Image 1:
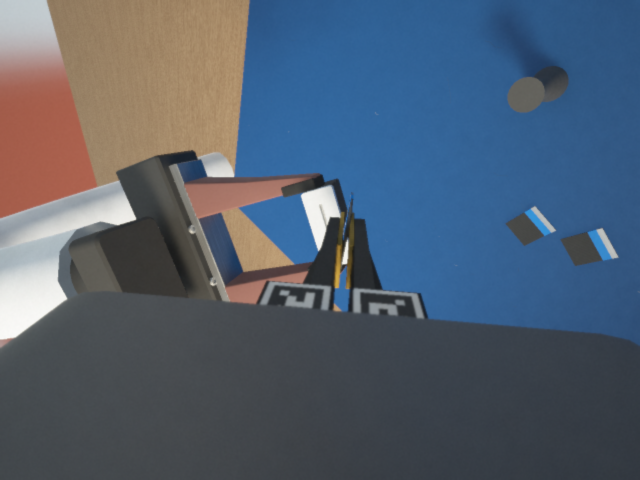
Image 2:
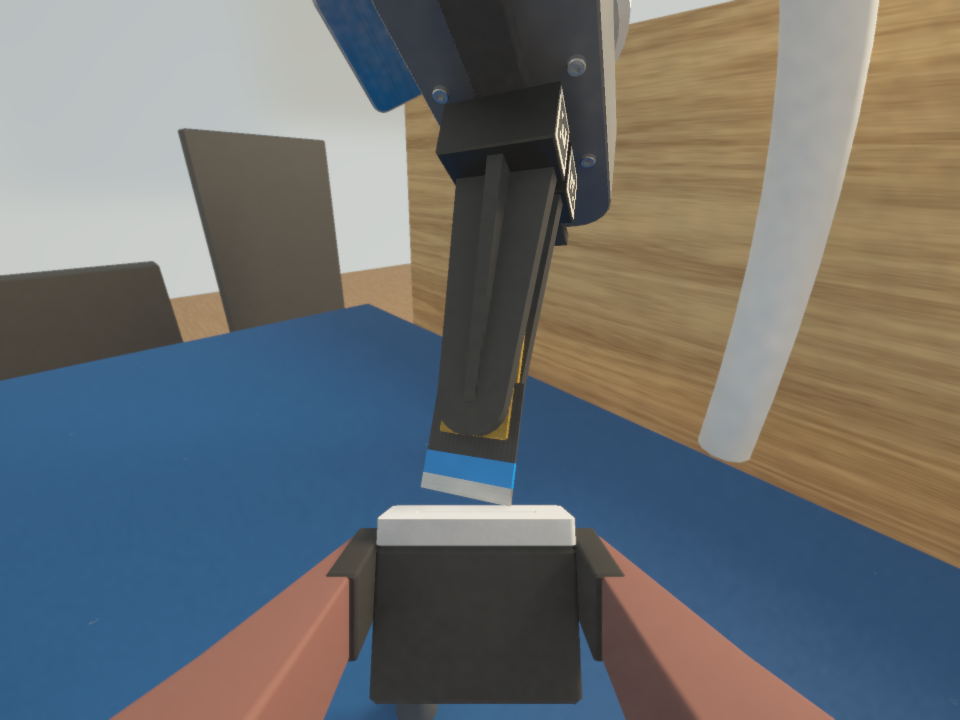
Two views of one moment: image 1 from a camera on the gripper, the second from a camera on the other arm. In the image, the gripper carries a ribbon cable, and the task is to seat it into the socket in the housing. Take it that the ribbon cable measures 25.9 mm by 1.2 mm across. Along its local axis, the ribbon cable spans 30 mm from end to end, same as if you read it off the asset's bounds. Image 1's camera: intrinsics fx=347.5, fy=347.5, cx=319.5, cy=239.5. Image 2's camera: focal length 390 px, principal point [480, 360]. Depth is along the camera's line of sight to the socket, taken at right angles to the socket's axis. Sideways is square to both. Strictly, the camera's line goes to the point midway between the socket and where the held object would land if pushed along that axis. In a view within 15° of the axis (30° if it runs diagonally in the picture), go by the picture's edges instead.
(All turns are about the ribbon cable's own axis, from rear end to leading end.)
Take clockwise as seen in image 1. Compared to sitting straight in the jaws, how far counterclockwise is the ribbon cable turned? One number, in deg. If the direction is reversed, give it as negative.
-7
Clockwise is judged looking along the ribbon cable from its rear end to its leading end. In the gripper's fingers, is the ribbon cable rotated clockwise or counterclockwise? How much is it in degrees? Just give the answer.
clockwise, 7°
